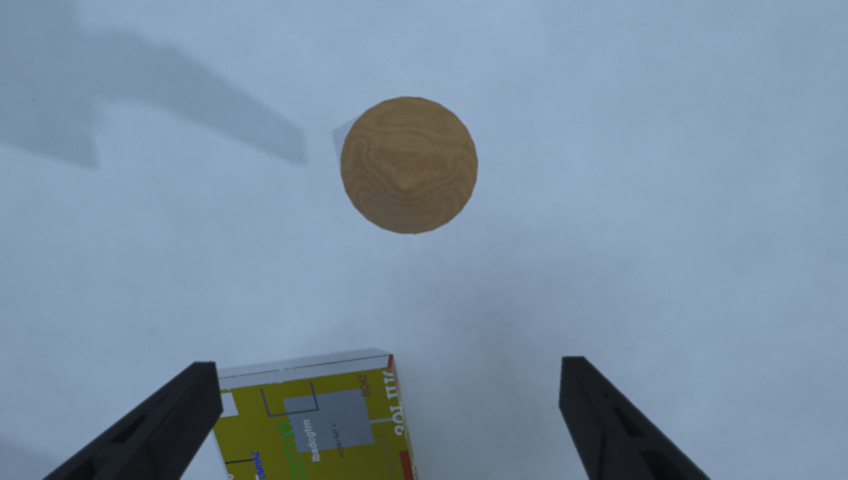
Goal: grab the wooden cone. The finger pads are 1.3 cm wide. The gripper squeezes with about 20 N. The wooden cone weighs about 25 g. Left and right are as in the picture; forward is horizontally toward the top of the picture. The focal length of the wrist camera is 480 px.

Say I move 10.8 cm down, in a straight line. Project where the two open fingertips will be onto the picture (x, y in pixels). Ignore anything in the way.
(319, 245) and (495, 242)

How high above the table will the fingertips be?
0.5 cm

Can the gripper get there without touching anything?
Yes.
